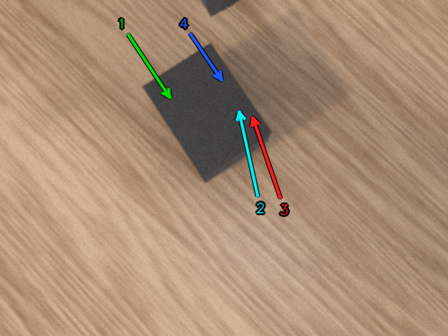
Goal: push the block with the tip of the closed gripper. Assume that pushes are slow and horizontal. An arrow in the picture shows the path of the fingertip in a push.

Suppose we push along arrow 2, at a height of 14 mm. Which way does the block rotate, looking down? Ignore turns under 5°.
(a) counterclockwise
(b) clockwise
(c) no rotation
a

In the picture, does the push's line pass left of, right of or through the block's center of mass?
Right of it

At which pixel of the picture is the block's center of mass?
(207, 116)

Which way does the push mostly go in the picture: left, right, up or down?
up

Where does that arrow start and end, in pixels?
From (257, 195) to (239, 112)
